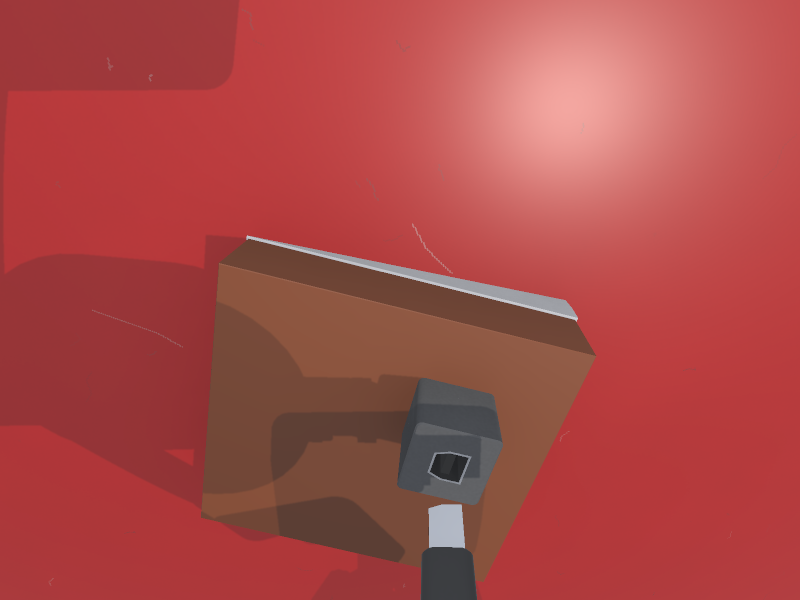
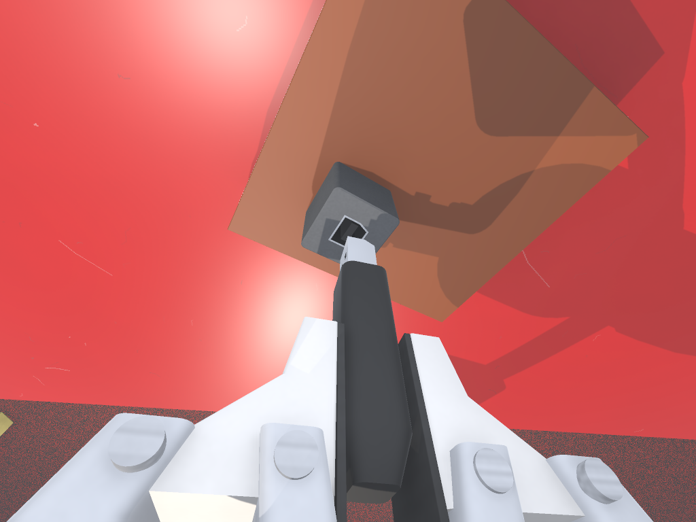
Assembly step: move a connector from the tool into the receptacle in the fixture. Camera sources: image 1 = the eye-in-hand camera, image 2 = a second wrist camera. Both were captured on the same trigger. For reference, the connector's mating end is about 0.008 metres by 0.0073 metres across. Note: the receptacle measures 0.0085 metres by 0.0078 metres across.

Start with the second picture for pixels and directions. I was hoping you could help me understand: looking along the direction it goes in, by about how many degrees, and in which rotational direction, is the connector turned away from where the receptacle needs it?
16.4° counterclockwise
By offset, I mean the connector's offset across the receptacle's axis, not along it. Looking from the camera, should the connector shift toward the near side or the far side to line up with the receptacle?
Far side
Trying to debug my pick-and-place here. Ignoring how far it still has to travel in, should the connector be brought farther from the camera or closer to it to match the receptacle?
Farther
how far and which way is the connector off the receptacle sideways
1.9 mm right
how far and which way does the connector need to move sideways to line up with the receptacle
1.9 mm left
